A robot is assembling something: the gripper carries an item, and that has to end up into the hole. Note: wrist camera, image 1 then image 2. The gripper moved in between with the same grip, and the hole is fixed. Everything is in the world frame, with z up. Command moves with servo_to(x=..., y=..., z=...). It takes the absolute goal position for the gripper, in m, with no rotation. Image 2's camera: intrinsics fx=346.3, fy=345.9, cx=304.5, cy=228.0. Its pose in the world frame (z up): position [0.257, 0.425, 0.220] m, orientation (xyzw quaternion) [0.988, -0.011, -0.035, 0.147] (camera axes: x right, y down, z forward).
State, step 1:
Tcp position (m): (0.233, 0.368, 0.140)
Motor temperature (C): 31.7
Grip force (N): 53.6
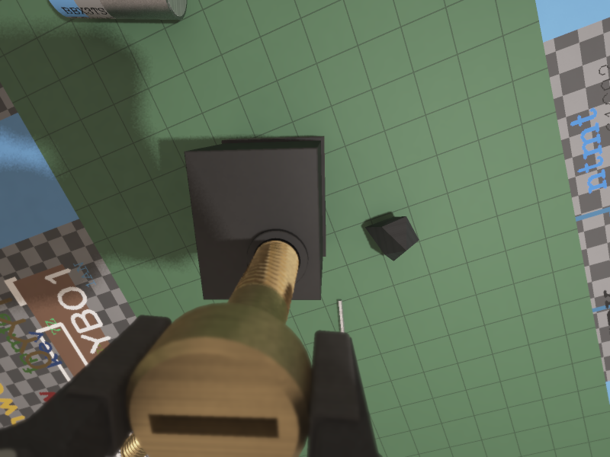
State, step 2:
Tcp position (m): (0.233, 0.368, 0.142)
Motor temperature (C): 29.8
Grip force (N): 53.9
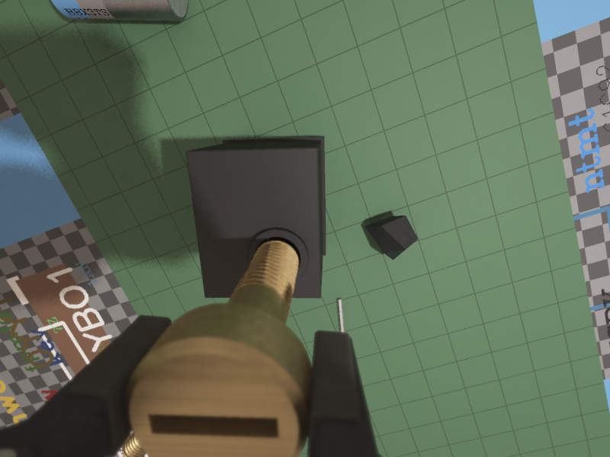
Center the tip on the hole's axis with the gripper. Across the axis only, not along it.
servo_to(x=0.233, y=0.368, z=0.142)
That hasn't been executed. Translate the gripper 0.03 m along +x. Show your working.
Now at (0.233, 0.368, 0.142)
Move by (0.030, 0.000, 0.000)
x: 0.233 + 0.030 = 0.263
y: 0.368 + 0.000 = 0.368
z: 0.142 + 0.000 = 0.142
Final answer: servo_to(x=0.263, y=0.368, z=0.142)
